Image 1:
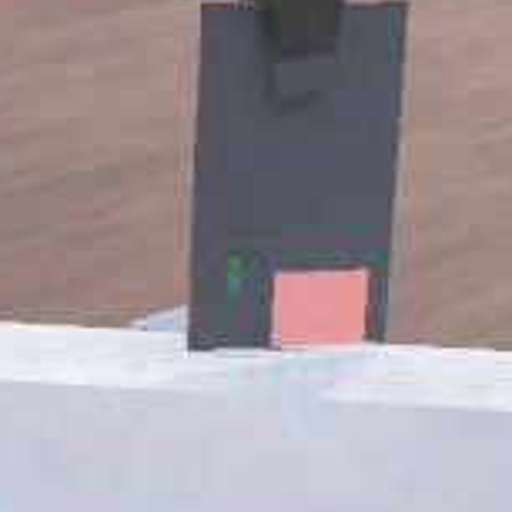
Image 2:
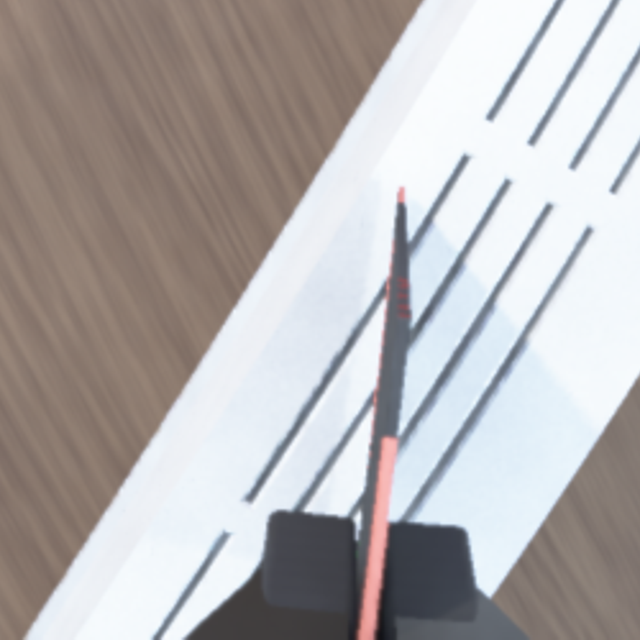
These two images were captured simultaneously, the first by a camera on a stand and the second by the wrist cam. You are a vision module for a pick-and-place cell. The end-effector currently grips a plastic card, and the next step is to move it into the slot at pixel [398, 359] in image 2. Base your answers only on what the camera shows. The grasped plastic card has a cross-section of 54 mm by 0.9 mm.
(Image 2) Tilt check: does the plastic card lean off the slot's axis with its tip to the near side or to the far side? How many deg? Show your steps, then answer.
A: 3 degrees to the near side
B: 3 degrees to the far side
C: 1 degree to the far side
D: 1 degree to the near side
If it were straight, the plastic card would be seen about 17° from end-on
It's seen about 14° from end-on
Its rear end leans 17 - 14 = 3° to the near side, so its tip points to the far side
Answer: B
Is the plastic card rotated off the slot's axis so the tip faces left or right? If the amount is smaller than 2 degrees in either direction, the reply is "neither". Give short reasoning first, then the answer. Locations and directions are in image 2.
Tip at [378, 394]
50 mm back along its center line: [370, 525]
If it were straight, that would be at [414, 548]
The difference has a component of 37.1 px left
At about 11.04 px/mm, that's 37.1 / 11.04 = 3.4 mm
Its rear end leans asin(3.4 / 50) = 4° that way, so its tip points right
Answer: right
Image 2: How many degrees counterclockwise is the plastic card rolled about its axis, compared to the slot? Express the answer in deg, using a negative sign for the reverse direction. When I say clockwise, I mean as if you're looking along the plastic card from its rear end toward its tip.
25
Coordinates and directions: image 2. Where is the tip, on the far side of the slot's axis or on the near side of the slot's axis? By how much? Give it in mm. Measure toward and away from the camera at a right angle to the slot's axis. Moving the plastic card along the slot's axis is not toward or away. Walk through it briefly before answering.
Image 2: tip at [378, 394], slot at [398, 359]
Image 1: tip at [286, 346], slot at [304, 359]
Let g be the gap along the axis, d the offset away from image 2's camera, and s the offset to the right in image 2
s ≈ -3.6 mm
In image 2 it looks 3.5 mm out along the axis: 0.28 g + 0.96 d + 0.03 s = 3.5
In image 1 it looks 2.9 mm out along the axis: 0.95 g - 0.23 d - 0.23 s = 2.9
Solving: g = 2.9 mm, d = 2.9 mm
Answer: 2.9 mm to the far side
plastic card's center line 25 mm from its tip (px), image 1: [292, 248]
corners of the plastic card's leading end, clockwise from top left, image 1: [190, 350], [378, 341], [379, 342], [192, 351]
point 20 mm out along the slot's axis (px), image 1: [309, 283]
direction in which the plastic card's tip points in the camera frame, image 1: [-0.02, 0.96, 0.26]
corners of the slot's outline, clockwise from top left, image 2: [501, 185], [509, 190], [297, 522], [289, 518]
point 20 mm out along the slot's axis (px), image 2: [412, 405]
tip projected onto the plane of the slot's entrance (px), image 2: [376, 387]
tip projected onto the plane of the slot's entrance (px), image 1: [285, 357]
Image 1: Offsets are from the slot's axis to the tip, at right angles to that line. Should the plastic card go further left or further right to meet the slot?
right
